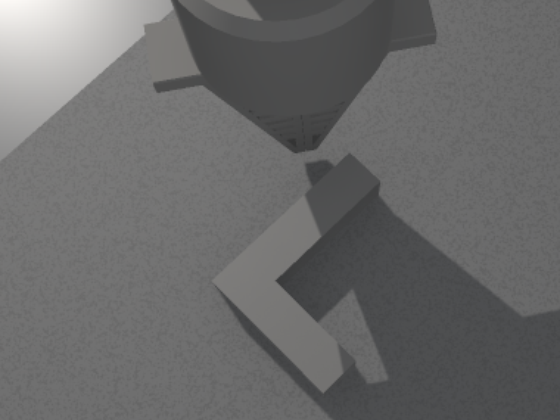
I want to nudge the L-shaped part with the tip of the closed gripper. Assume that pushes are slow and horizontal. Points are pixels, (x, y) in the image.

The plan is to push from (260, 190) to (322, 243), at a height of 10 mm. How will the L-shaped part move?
It slides, and turns clockwise by about 25° (seen from above).
